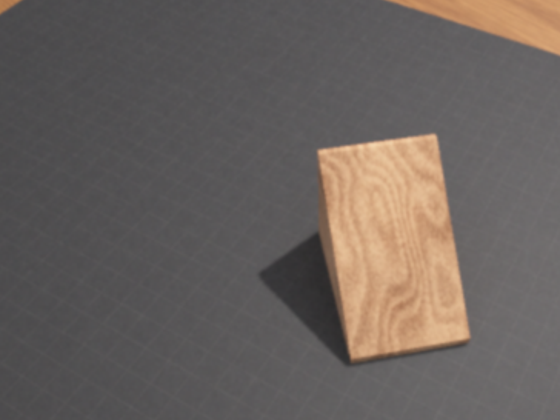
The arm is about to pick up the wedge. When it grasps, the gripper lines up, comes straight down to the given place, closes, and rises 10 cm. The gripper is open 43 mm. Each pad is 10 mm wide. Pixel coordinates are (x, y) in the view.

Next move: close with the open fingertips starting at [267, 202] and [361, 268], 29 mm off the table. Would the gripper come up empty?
Yes
